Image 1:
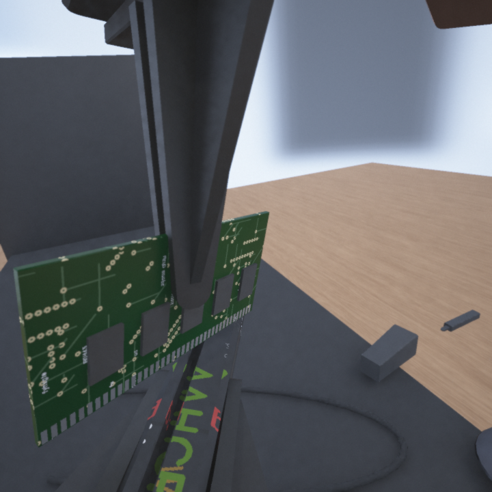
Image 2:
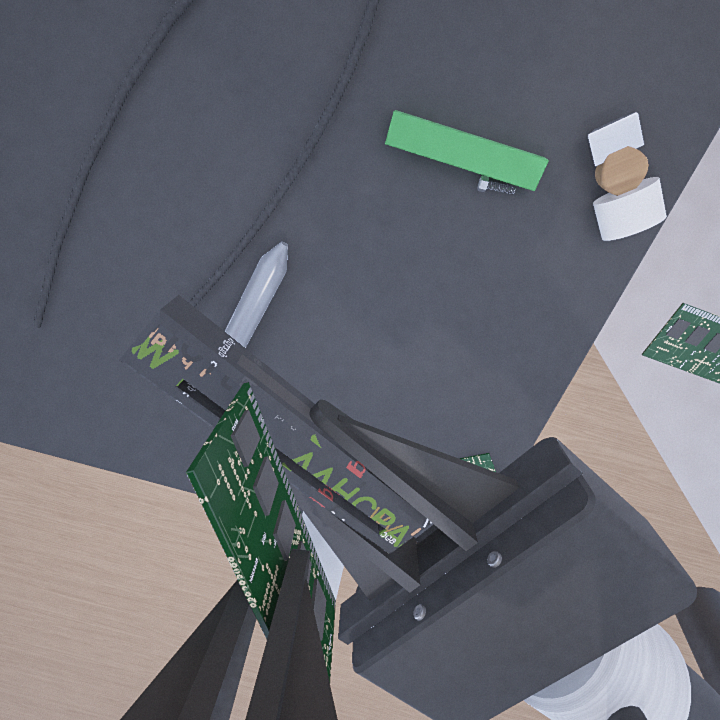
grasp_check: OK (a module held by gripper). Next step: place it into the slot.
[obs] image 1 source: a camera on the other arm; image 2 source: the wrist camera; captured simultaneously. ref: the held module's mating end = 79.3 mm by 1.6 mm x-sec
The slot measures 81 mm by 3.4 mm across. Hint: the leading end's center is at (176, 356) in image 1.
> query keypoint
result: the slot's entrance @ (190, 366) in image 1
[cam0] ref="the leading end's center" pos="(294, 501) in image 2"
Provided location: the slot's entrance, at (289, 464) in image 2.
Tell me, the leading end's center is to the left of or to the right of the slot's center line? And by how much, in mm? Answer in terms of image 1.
left, 4.3 mm
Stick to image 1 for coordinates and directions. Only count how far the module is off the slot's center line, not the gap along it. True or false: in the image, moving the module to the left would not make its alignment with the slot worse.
False
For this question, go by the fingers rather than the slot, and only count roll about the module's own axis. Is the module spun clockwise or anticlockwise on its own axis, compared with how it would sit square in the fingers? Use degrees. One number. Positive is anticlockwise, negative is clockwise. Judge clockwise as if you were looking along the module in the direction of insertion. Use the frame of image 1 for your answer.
22
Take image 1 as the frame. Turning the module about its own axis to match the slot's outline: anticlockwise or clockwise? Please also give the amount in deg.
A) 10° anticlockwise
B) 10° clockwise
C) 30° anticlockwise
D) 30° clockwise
C
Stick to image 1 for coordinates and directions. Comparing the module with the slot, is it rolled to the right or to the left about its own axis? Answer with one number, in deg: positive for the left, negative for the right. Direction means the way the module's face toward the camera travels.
30
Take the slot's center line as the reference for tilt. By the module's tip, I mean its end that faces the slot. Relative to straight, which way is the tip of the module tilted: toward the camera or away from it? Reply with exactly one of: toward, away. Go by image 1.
toward
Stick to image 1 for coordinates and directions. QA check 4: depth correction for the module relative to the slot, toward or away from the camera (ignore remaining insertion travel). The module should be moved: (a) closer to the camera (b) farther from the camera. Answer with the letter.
b
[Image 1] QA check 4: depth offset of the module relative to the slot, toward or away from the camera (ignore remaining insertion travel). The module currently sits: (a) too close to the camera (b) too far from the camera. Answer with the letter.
a
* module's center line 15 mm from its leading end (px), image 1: (180, 316)
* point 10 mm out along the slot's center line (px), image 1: (190, 344)
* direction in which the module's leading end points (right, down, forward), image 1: [-0.15, 0.92, 0.36]
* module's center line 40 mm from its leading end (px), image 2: (266, 619)
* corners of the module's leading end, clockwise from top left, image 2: (245, 389), (251, 387), (334, 596), (329, 597)
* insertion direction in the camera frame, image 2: [0.01, -0.42, 0.91]
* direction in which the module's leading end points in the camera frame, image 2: [0.01, -0.34, 0.94]
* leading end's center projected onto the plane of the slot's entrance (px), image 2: (298, 480)
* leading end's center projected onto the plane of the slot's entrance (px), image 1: (177, 379)
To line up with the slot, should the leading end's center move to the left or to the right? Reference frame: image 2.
left
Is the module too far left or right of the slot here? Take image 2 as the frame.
right
